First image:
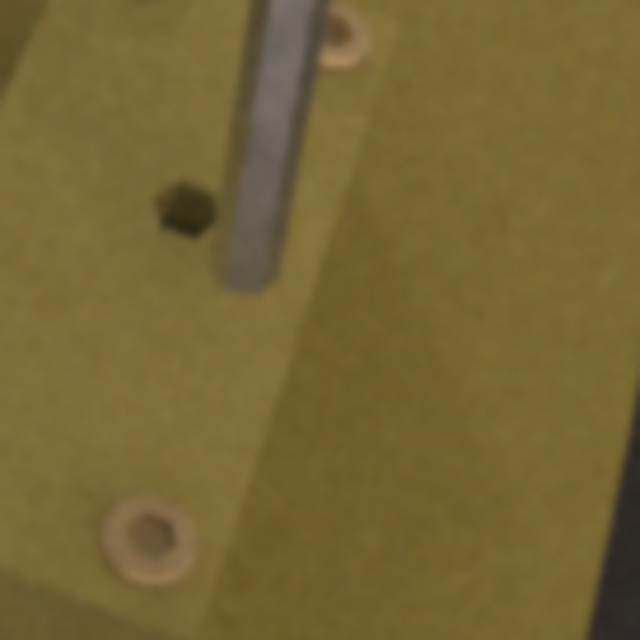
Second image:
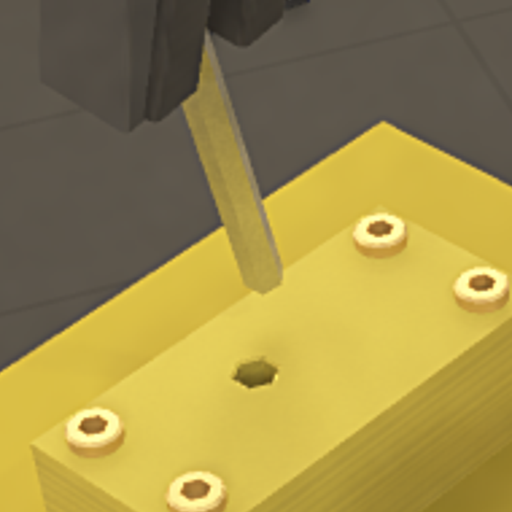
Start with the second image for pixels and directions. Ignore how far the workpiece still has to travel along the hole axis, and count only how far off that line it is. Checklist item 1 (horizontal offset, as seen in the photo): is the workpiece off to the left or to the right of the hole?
Right
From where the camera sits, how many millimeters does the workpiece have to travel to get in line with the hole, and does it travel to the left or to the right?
2.6 mm, to the left
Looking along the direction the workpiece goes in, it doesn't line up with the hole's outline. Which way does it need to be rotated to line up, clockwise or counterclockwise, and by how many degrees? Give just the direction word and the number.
clockwise 10
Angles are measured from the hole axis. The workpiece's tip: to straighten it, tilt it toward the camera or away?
Toward, by 18°.
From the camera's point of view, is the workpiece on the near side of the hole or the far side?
The far side.
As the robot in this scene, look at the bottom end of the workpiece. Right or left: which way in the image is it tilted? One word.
right
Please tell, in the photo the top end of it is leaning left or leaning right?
left
